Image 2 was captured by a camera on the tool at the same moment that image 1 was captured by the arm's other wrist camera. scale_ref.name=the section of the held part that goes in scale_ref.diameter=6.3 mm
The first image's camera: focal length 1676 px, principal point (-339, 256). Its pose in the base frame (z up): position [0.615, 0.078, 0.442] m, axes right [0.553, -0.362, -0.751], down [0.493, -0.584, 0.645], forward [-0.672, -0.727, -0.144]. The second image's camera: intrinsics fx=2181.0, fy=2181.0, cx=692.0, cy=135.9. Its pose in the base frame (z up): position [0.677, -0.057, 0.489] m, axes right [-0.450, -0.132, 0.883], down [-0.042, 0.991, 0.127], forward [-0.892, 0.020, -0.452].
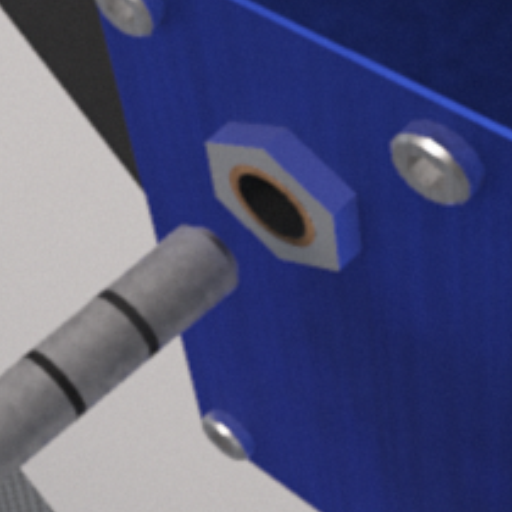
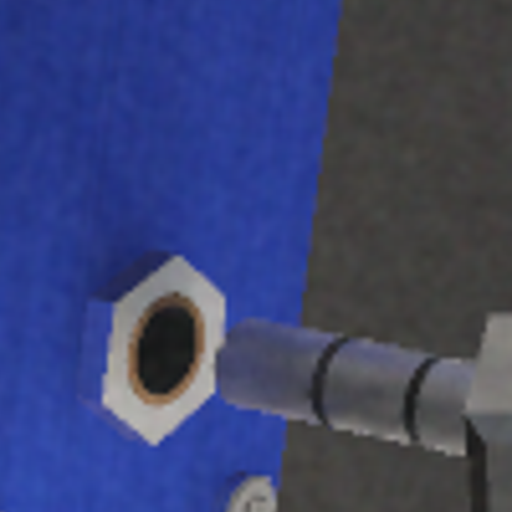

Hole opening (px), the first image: (271, 205)
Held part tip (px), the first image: (215, 249)
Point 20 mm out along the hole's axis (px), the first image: (90, 372)
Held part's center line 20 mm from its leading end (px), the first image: (23, 409)
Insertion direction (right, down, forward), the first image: [0.75, -0.64, 0.14]
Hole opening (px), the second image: (166, 349)
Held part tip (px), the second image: (232, 359)
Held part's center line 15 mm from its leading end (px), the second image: (409, 396)
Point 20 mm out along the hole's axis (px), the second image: (390, 399)
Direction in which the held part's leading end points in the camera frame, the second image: [-0.90, -0.13, 0.41]
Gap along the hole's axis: 5.6 mm
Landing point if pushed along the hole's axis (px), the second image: (172, 345)
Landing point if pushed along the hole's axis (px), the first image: (265, 204)
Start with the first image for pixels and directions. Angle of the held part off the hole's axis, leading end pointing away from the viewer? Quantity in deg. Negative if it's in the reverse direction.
-1
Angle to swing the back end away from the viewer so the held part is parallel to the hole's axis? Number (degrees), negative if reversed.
-1
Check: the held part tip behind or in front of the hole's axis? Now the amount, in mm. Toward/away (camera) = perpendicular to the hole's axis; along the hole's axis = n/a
Behind, 0.5 mm
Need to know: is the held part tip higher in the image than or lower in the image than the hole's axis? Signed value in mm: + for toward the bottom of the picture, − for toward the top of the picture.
-0.4
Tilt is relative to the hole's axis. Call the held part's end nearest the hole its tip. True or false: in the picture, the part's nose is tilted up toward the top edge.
False
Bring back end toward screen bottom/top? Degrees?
Toward screen bottom, 3°
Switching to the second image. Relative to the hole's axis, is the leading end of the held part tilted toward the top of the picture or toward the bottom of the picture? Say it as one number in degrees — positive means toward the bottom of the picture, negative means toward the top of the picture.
0
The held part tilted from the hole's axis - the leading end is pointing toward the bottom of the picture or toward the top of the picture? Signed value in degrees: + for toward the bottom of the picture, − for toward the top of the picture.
0
